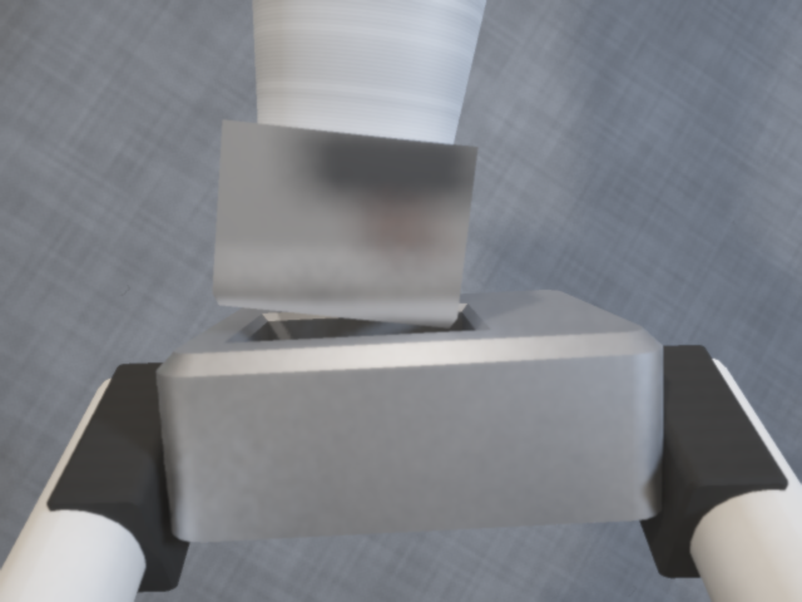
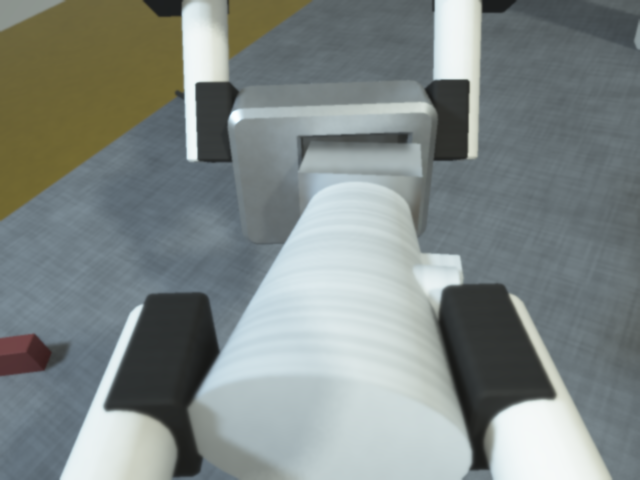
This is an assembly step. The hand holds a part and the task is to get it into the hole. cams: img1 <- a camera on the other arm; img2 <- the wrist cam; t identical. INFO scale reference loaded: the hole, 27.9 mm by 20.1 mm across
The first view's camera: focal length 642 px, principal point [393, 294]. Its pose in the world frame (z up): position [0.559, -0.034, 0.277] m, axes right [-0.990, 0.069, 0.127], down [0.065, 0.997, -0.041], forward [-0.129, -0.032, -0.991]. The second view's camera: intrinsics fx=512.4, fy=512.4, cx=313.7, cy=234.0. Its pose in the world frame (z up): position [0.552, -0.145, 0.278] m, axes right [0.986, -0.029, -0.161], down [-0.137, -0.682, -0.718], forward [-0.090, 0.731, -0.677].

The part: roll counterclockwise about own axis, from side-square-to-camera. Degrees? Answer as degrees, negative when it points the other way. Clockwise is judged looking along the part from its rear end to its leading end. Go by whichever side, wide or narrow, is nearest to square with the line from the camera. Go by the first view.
-3
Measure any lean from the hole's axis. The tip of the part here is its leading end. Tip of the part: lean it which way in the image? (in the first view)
Right
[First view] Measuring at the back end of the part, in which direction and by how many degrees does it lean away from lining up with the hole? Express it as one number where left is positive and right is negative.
-9°
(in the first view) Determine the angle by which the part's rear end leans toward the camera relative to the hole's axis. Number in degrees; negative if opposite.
3
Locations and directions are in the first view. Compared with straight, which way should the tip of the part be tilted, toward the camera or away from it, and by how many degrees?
Toward the camera, 3°
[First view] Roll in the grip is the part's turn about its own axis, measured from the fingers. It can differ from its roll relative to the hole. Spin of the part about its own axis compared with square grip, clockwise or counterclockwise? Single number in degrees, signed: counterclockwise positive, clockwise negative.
0
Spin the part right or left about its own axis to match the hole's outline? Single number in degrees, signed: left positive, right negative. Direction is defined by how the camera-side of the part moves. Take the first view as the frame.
0
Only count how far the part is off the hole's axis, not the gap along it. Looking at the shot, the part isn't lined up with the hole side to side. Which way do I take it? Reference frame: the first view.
Right
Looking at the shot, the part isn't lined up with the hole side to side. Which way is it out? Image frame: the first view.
Left
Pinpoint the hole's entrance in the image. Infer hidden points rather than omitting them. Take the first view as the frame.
[361, 320]
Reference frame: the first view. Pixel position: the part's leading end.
[340, 302]
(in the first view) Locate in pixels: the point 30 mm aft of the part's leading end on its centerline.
[363, 57]
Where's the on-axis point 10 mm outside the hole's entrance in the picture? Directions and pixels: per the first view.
[357, 242]
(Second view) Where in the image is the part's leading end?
[364, 175]
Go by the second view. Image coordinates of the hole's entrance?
[354, 172]
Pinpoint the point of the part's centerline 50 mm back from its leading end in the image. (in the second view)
[346, 292]
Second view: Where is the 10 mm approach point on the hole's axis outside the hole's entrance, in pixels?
[356, 190]
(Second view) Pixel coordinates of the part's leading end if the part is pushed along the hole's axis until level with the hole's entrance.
[363, 171]
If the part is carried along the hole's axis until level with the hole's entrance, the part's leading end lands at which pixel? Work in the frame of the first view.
[341, 321]
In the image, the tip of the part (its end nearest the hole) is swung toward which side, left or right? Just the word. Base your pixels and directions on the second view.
right
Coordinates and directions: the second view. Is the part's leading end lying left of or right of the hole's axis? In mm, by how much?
Right, 3 mm
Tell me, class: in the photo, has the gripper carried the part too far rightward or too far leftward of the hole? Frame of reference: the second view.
It has carried it too far rightward.
